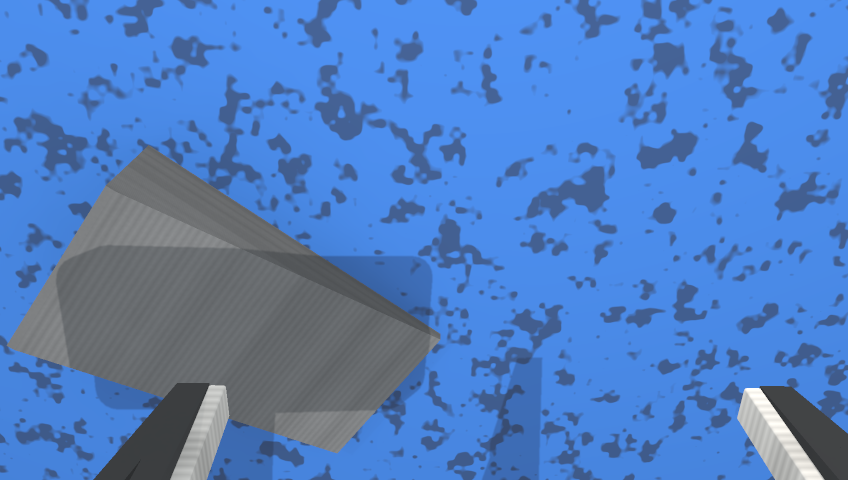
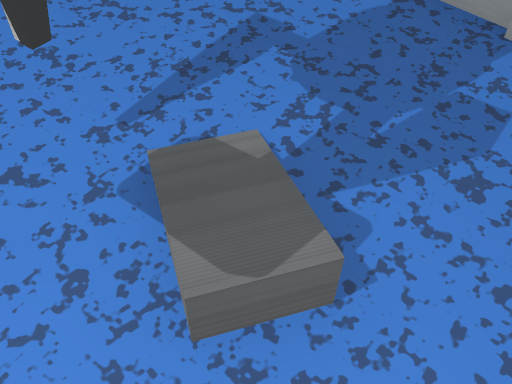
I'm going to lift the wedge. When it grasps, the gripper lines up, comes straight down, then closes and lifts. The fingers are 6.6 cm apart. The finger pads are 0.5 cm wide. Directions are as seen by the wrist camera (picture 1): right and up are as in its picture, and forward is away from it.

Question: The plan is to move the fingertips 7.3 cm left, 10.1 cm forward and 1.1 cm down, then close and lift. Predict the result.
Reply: A finger hits the wedge on the way in.
